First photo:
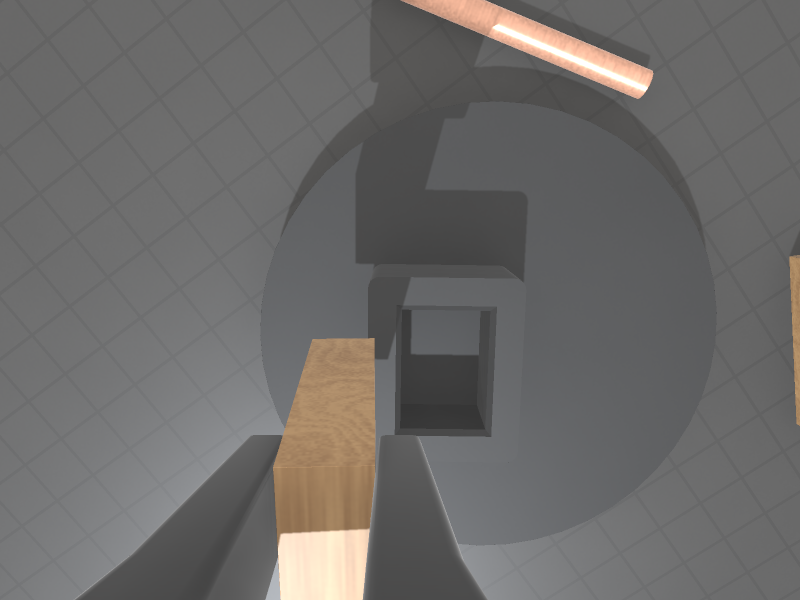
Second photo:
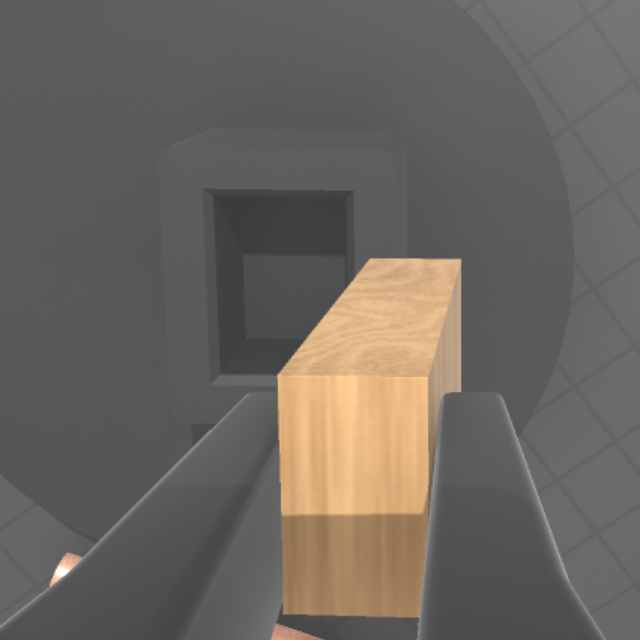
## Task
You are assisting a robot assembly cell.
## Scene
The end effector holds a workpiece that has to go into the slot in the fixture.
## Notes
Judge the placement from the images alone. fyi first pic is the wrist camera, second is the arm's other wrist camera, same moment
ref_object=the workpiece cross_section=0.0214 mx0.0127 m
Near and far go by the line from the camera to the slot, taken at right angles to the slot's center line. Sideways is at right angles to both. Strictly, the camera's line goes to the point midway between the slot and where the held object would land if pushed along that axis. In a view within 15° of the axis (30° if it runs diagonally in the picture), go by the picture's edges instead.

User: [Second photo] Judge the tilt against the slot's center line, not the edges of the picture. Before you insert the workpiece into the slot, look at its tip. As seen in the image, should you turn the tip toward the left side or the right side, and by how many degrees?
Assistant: The left side, 3.8 degrees
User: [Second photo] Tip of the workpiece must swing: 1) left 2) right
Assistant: 1
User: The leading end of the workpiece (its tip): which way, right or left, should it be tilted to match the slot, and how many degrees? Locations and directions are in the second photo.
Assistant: Left, 3.8°
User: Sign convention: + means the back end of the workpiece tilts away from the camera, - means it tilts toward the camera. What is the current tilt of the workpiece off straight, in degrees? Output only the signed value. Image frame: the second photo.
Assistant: -2.6
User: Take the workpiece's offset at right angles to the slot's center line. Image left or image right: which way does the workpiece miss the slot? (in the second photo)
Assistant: Image right
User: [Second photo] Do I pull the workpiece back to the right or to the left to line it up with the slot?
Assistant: left
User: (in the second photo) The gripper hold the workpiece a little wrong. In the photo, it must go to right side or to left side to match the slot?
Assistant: Left side
